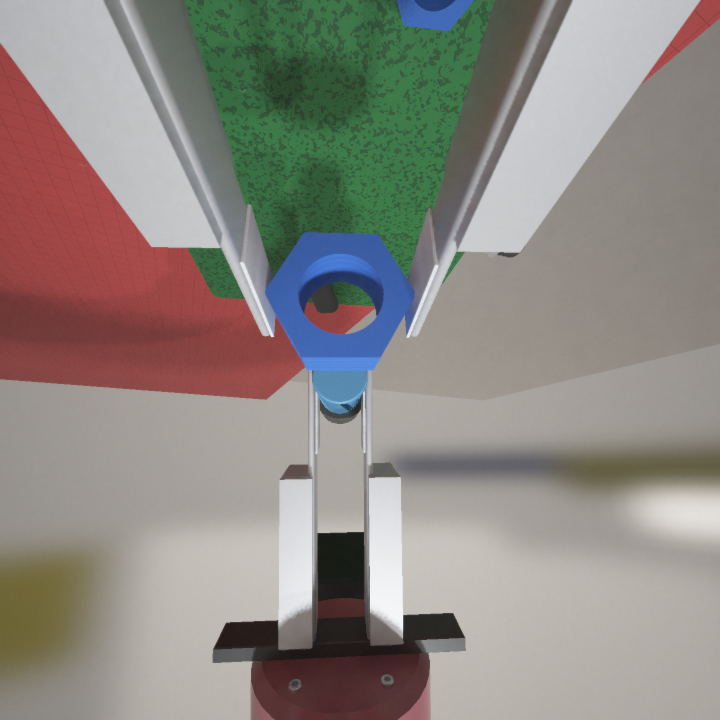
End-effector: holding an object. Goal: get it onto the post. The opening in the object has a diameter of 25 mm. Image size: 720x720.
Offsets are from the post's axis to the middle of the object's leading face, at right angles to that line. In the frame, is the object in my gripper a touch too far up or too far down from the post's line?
up
